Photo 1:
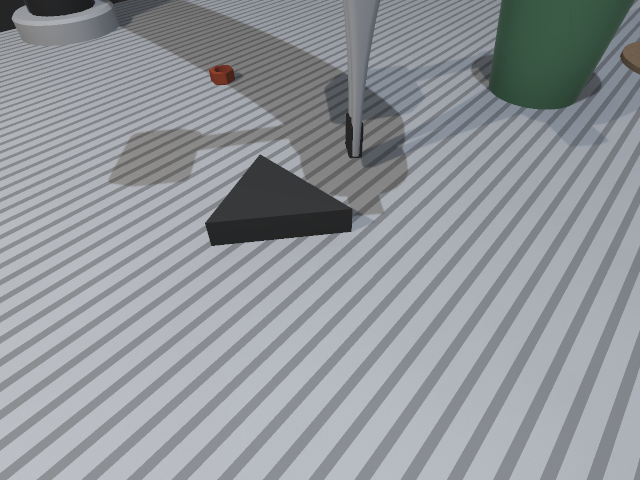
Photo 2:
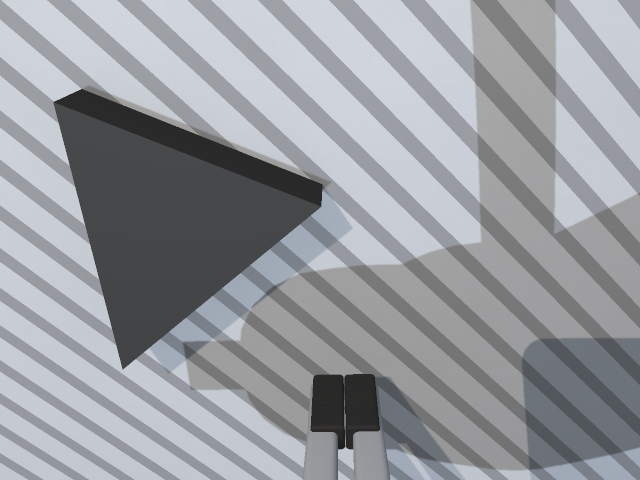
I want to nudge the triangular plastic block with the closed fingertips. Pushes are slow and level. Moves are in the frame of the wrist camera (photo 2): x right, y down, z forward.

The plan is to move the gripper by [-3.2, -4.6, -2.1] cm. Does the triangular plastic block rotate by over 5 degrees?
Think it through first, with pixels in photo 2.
The push goes from [344, 384] to [200, 197].
In photo 2, it goes mostly up.
The center of mass is at [174, 223]. Projected to the push's height, it's at [171, 228].
The push's line passes right of the center of mass.
Pushing up, right of the center of mass, turns it counterclockwise.
Answer: Yes.

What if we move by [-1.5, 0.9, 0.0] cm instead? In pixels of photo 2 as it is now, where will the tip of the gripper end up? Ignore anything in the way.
[286, 418]

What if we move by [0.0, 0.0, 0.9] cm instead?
[342, 377]

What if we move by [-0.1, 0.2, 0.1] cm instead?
[340, 392]
